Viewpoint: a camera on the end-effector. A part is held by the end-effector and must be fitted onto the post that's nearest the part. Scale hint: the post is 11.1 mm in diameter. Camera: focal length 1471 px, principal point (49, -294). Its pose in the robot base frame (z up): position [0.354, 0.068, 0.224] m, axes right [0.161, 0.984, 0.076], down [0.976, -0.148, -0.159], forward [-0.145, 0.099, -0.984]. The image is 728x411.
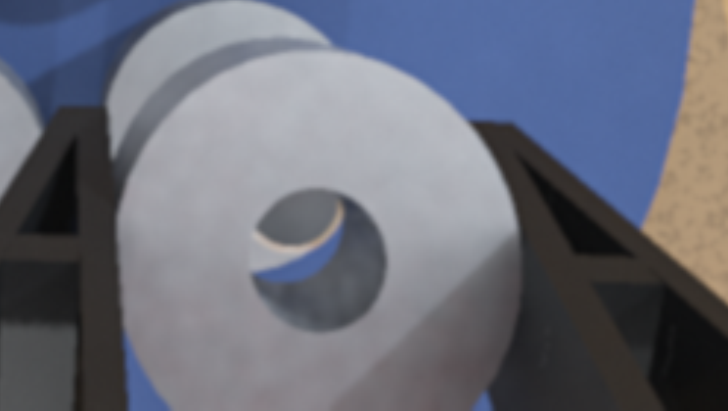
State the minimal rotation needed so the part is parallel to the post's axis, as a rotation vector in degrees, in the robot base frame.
[1, 0, 0]
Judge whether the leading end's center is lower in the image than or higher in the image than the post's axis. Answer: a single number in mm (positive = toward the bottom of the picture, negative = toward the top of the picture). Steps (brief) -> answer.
Leading end at (282, 218), post at (291, 196)
Gap along the axis ≈ 5.6 mm
Pushed straight on, it lands at (273, 207)
Its miss has a component of 11.8 px toward the bottom of the picture
Scale that way ≈ 10.49 px/mm
Offset = 11.8 / 10.49 = 1.1 mm
Final answer: +1.1
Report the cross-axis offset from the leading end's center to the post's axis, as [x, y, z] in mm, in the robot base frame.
[-0.8, 2.0, 0.1]
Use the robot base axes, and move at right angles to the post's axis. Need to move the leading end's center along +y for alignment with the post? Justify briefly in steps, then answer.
Move right ≈ 1.8 mm, along [0.16, 0.98, 0.08]
Move toward the bottom of the picture ≈ -1.1 mm, along [0.99, -0.16, -0.01]
y: 1.8 × 0.98 + -1.1 × -0.16 = 1.9 mm
Final answer: Yes
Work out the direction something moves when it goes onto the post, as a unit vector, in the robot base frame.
[0.00, 0.08, -1.00]
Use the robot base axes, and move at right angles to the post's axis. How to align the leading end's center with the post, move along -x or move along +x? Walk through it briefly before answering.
Move right ≈ 1.8 mm, along [0.16, 0.98, 0.08]
Move toward the bottom of the picture ≈ -1.1 mm, along [0.99, -0.16, -0.01]
x: 1.8 × 0.16 + -1.1 × 0.99 = -0.8 mm
Final answer: -x
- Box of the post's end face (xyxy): [242, 145, 339, 246]
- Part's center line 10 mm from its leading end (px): (300, 240)
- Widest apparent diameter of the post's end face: 101 px
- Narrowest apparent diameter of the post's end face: 96 px
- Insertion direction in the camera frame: [0.00, 0.15, 0.99]
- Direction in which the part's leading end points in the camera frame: [-0.01, 0.16, 0.99]
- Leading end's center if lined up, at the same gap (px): (300, 206)
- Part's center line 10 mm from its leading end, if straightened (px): (299, 241)
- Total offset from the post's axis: 2.1 mm
